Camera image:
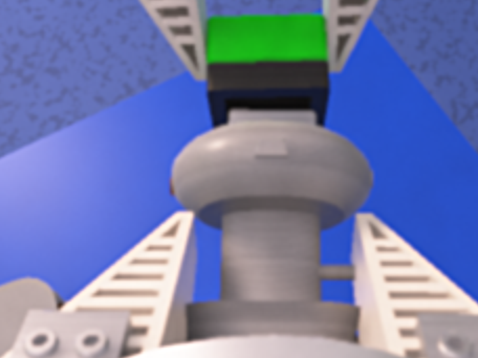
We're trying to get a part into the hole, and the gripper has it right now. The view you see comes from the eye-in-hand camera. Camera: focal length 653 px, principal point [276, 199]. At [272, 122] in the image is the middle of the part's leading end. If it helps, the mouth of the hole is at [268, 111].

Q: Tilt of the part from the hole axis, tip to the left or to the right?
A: right
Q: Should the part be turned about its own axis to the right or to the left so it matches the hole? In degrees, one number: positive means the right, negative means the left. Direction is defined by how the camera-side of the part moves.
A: 0
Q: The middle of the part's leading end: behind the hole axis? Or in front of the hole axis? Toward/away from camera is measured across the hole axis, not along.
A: in front
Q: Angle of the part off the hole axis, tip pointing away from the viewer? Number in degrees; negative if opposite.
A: -1
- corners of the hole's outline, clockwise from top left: [224, 98], [312, 95], [309, 124], [228, 126]
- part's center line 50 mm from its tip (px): [270, 319]
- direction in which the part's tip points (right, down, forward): [0.01, -0.94, 0.33]
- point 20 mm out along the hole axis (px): [270, 177]
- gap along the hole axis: 10.9 mm
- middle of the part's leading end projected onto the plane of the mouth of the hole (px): [271, 85]
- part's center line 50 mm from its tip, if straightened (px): [278, 318]
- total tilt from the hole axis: 2°
